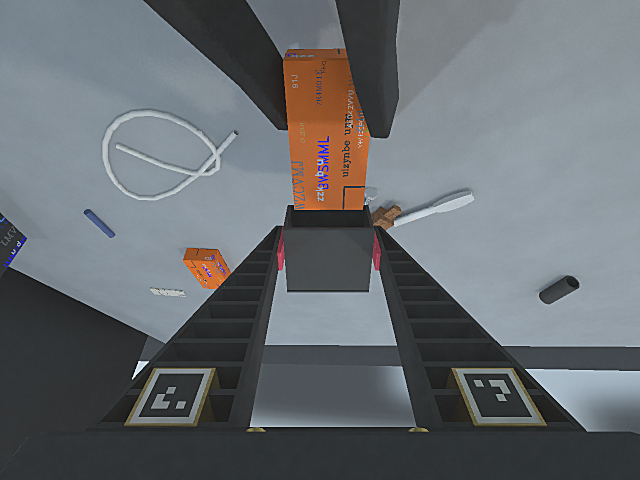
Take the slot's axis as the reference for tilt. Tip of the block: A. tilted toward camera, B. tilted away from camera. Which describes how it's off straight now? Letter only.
B
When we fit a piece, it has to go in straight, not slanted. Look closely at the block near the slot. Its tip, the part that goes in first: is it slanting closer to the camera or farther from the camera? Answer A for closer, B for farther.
B
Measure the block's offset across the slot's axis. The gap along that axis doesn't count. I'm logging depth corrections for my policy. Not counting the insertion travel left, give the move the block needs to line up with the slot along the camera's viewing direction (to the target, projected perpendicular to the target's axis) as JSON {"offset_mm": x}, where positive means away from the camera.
{"offset_mm": -3}
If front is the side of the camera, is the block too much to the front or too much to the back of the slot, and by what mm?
Too much to the back, 3 mm.
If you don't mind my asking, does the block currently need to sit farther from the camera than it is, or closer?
closer
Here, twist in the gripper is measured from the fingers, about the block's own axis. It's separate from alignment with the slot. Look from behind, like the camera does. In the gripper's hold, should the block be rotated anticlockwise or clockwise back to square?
It should be rotated clockwise by 23.6 degrees.
